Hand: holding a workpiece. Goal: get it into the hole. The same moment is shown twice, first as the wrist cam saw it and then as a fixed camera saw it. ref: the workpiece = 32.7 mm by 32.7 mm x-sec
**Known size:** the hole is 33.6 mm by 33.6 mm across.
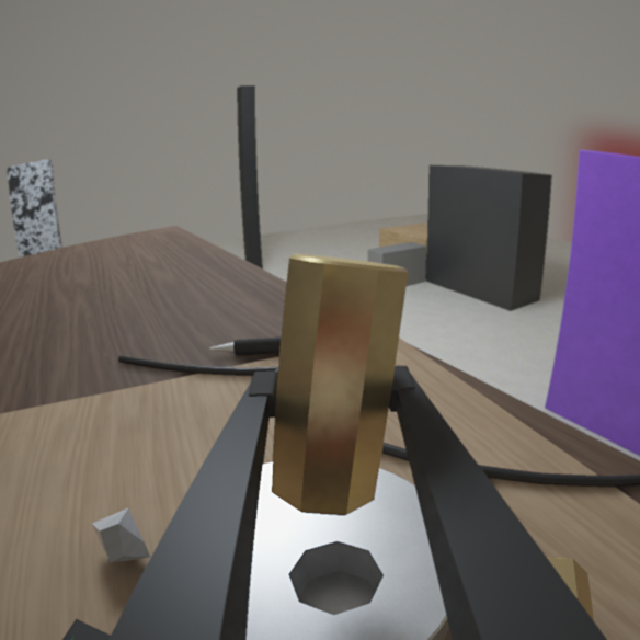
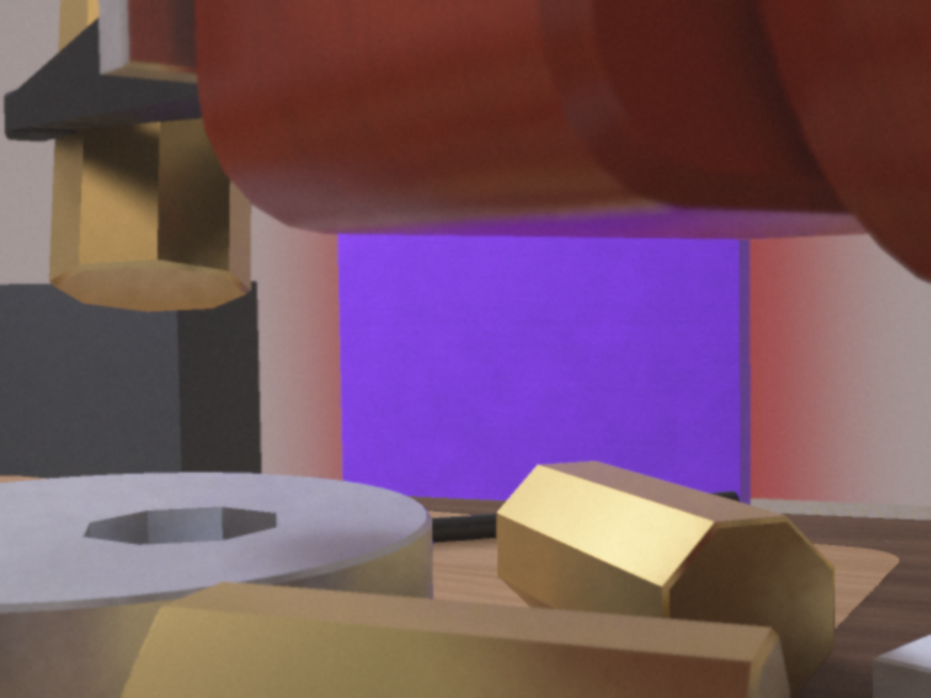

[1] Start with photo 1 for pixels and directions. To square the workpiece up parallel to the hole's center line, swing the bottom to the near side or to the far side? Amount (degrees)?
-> far side, 12°

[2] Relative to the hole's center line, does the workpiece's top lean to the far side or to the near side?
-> far side

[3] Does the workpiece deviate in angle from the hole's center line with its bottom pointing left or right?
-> left

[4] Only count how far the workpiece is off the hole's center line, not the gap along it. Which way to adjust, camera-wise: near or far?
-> Near.

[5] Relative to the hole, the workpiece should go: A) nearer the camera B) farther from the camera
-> A

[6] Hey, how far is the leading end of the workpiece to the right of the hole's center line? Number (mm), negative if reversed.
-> -1.8

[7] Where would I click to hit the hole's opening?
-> [335, 575]

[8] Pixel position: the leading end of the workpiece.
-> [322, 488]

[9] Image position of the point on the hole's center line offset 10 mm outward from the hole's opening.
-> [334, 560]

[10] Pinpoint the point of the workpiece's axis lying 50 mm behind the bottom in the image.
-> [338, 340]

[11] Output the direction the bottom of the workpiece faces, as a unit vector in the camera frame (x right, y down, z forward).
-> [-0.13, 0.98, 0.16]

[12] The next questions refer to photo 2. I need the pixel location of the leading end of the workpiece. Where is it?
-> [151, 290]

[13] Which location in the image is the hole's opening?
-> [183, 524]

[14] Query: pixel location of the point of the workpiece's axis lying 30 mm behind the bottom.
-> [155, 132]

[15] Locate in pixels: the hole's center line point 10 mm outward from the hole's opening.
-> [182, 468]

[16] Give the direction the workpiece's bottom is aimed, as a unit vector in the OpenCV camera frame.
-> [0.03, 0.98, -0.20]

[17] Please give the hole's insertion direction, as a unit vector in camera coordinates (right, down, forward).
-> [0.02, 1.00, 0.05]

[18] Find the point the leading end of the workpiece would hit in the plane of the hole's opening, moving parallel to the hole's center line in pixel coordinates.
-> [158, 521]

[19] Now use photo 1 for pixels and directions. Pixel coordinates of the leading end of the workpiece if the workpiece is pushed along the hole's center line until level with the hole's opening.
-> [329, 563]
